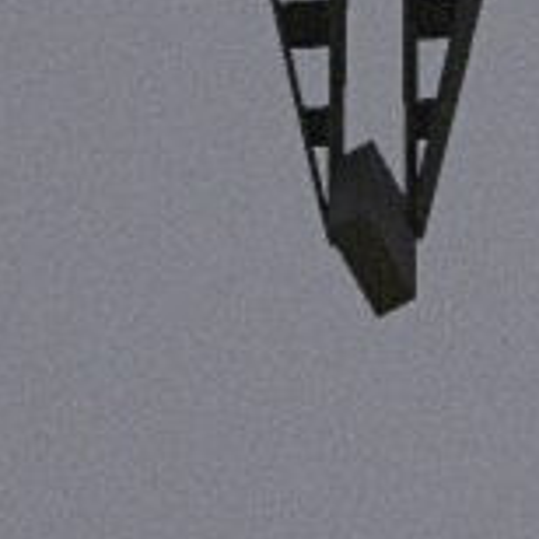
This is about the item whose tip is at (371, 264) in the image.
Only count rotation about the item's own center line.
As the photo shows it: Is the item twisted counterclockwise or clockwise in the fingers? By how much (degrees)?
Counterclockwise, 23.3°

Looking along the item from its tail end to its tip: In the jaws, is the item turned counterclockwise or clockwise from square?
Clockwise

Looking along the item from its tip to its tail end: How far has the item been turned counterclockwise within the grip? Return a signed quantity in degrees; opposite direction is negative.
23.3
